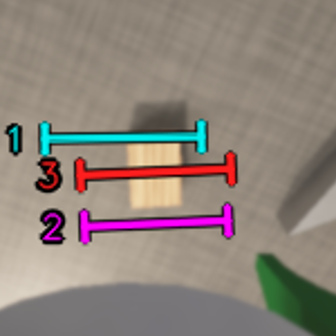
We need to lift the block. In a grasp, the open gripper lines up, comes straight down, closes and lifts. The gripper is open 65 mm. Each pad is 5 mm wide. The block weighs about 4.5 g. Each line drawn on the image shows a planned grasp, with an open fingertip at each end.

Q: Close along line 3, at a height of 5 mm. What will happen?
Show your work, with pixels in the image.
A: Open fingertips: (80, 175) and (231, 168)
Way in: clear.
The fingers overlap it by 7 mm from their tips.
Width at the pads: 20 mm
Once gripped, the pads press on it head-on.
Weight: about 4.5 g
Center of mass: (154, 169), 2 mm horizontally from the middle of where it's gripped
The pads can hold that.
Answer: It's held firmly, and lifts cleanly.
